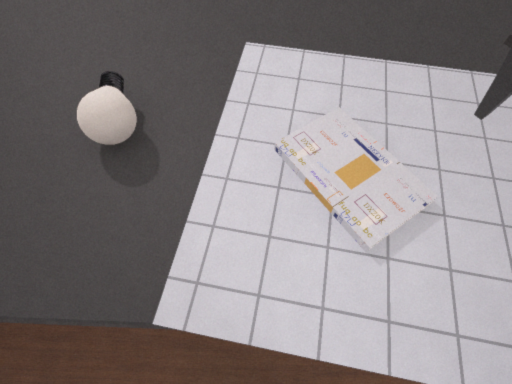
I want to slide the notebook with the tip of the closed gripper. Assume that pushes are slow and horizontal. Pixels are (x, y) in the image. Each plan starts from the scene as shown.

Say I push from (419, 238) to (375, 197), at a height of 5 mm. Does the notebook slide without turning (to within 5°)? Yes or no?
Yes

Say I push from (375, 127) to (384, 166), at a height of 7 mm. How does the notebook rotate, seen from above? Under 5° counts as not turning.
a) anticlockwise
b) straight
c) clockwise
c

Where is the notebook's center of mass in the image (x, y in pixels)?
(350, 171)

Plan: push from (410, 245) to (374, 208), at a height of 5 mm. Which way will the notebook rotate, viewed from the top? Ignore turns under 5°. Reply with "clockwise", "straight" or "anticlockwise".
straight

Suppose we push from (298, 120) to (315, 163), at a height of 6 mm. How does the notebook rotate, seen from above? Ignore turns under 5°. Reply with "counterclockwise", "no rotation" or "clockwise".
counterclockwise

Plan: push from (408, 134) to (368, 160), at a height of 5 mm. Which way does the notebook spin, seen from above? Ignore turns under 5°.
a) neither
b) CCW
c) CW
a

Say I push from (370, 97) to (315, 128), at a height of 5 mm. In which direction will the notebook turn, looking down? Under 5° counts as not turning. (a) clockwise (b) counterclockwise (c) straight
b

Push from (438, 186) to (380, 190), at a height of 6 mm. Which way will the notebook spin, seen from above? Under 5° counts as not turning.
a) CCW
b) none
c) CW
c

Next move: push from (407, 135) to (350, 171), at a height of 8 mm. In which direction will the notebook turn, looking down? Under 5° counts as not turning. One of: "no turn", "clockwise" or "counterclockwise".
no turn

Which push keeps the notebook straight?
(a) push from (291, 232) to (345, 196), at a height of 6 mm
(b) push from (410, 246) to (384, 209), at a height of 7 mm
(b)
